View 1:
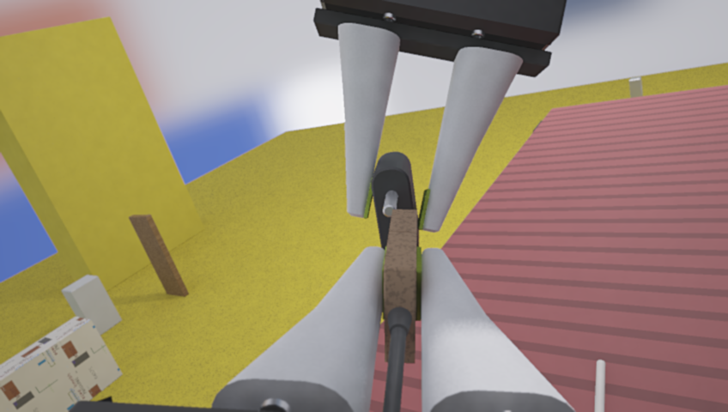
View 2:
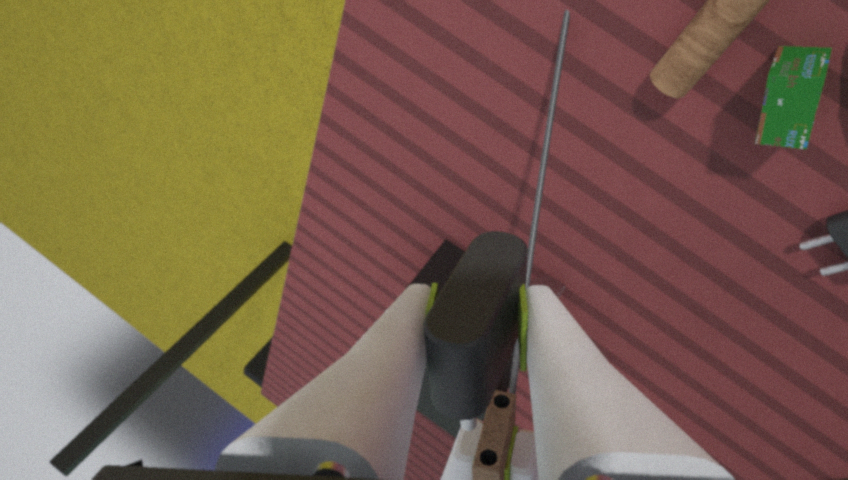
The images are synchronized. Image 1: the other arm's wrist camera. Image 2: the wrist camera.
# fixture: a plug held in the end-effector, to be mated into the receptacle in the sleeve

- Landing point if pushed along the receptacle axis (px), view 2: [481, 421]
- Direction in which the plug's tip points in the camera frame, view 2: [0.08, 0.78, 0.63]
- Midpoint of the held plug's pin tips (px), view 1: [393, 237]
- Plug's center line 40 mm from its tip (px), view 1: [397, 200]
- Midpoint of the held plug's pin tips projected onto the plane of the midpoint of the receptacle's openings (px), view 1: [391, 251]
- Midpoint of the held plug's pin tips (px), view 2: [481, 397]
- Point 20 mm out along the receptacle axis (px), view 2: [495, 385]
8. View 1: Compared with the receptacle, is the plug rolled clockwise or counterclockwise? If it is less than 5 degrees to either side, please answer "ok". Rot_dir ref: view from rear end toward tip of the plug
Clockwise
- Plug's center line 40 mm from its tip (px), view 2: [479, 295]
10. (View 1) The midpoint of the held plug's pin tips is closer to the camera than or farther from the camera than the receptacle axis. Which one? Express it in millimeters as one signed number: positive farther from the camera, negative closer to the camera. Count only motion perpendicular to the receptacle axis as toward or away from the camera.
2
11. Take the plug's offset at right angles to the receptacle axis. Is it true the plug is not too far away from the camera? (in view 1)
No
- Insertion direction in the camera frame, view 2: [0.08, 0.78, 0.63]
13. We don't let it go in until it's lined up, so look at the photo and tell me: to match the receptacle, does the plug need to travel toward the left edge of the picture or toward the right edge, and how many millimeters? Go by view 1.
Toward the right edge, 4 mm
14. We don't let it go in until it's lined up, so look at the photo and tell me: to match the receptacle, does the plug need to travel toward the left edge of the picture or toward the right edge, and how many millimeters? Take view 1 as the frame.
Toward the right edge, 4 mm
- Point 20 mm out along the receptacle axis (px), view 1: [406, 225]
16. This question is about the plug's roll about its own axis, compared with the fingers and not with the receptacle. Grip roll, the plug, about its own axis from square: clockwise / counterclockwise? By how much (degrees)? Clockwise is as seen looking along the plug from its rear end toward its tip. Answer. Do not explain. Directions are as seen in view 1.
Clockwise, 19 degrees
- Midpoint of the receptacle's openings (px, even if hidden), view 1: [404, 248]
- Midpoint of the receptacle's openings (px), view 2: [495, 428]
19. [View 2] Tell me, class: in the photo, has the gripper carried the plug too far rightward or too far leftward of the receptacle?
It has carried it too far leftward.
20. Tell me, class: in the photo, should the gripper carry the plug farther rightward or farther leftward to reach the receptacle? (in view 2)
It should carry it farther rightward.
